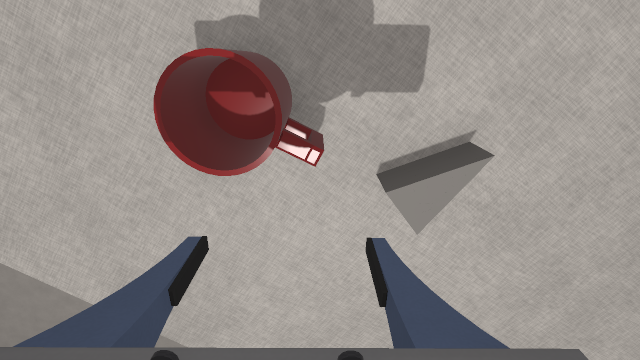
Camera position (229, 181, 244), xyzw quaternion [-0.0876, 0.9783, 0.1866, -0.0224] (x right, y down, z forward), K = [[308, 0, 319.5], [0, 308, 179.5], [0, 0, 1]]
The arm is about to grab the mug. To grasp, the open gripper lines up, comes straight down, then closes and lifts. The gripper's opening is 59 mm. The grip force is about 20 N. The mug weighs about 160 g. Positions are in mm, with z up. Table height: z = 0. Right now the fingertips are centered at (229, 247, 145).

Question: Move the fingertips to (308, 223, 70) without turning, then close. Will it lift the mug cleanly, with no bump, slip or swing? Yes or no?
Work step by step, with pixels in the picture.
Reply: Open fingertips: (107, 108) and (215, 109)
Their height above the table: 70 mm
Way in: clear.
The fingers overlap it by 6 mm from their tips.
Width at the pads: 3 mm
Once gripped, the pads press on it head-on.
Weight: about 160 g
Center of mass: (246, 109), 38 mm horizontally from the middle of where it's gripped
The pads can hold that.
Answer: Yes
